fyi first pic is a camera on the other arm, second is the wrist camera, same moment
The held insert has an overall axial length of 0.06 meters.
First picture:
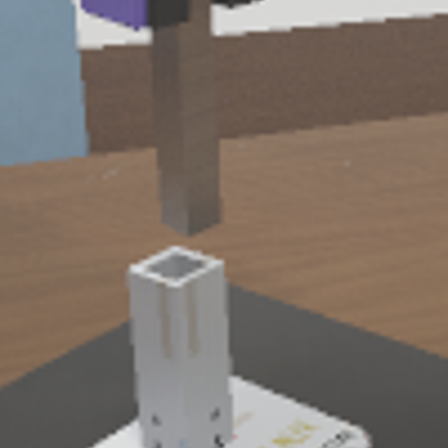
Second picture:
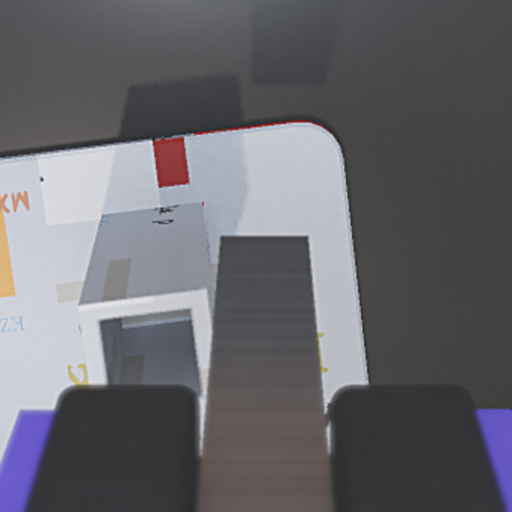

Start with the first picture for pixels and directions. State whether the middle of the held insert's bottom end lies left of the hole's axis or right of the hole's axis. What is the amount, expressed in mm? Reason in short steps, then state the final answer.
Tip at x=191, y=222, hole at x=175, y=265
Gap along the axis ≈ 2.6 mm
Pushed straight in, it lands at x=192, y=235
Its miss has a component of 18.3 px right
Scale that way ≈ 5.14 px/mm
Offset = 18.3 / 5.14 = 3.6 mm
Final answer: right, 3.6 mm
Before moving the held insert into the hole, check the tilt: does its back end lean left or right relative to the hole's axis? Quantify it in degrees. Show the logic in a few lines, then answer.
Tip at x=191, y=222
30 mm back along its center line: x=184, y=83
If it were straight, that would be at x=182, y=79
The difference has a component of 1.6 px right
At about 5.18 px/mm, that's 1.6 / 5.18 = 0.3 mm
Its back end leans asin(0.3 / 30) = 1° that way, so its tip points left
Final answer: right, 1°
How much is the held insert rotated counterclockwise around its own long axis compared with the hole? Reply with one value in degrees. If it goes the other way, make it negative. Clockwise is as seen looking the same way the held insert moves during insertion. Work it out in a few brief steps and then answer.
Across its tip, its midline runs from x=174, y=230 to x=207, y=215
Matched to the hole, that would run from x=176, y=230 to x=206, y=214
So it's rolled about 7° clockwise
Final answer: -7
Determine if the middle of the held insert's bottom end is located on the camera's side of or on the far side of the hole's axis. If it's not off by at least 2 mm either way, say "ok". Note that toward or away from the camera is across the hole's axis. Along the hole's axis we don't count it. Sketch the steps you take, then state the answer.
The first picture: tip at x=191, y=222, hole at x=175, y=265
The second picture: tip at x=264, y=277, hole at x=150, y=359
Let g be the gap along the axis, d the offset away from the first picture's camera, and s the offset to the right in the first picture
s ≈ 3.6 mm
In the first picture it looks 8.2 mm out along the axis: 0.91 g + 0.41 d = 8.2
In the second picture it looks -8.6 mm out along the axis: 0.33 g - 0.8 d + 0.5 s = -8.6
Solving: g = 2.7 mm, d = 14.1 mm
Final answer: far side
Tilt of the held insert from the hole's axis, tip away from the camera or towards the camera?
away
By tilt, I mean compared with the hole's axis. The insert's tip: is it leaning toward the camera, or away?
away
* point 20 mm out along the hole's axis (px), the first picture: x=169, y=165
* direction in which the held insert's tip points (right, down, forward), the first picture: [0.02, 0.94, 0.33]
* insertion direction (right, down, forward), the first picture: [0.04, 0.97, 0.24]
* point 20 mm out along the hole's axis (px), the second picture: x=144, y=436
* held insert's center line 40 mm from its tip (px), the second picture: x=265, y=478
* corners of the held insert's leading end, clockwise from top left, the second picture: x=220, y=235, x=308, y=235, x=307, y=318, x=220, y=318
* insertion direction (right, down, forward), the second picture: [-0.05, -0.14, 0.99]
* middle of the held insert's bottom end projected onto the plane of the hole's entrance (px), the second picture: x=263, y=270
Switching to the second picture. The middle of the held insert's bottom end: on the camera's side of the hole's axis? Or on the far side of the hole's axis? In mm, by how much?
camera's side, 8.8 mm
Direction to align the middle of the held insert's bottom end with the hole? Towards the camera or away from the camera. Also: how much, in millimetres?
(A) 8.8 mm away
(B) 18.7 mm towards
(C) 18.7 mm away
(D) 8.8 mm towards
A
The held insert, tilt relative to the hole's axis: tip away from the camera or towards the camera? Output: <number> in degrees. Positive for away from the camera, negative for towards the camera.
-5
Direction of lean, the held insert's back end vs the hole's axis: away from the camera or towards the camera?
away
